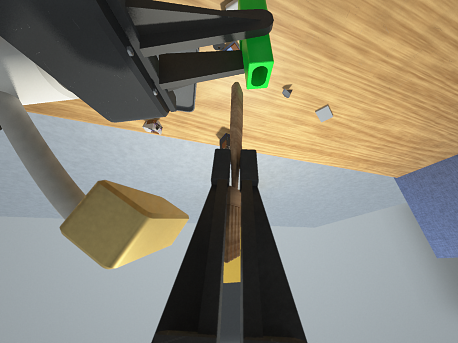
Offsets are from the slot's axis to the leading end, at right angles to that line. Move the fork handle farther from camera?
No
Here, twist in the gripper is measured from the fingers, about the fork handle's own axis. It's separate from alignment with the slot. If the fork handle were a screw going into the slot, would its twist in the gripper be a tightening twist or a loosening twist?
It would be a loosening twist of 20 degrees.
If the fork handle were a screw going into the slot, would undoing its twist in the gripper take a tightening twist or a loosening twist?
It would take a tightening twist of 20 degrees.
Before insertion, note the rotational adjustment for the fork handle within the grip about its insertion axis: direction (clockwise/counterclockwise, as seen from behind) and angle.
Clockwise, 20°
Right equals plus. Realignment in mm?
15 mm
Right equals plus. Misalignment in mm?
-15 mm
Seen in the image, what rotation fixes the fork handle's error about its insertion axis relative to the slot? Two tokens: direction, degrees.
clockwise 20
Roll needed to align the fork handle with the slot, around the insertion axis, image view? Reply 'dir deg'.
cw 20
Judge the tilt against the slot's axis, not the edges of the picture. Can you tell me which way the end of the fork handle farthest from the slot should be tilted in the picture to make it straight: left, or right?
Right
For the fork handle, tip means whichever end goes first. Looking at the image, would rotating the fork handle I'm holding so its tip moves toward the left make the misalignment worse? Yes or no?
No
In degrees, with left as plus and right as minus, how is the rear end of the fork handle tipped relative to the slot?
+6°
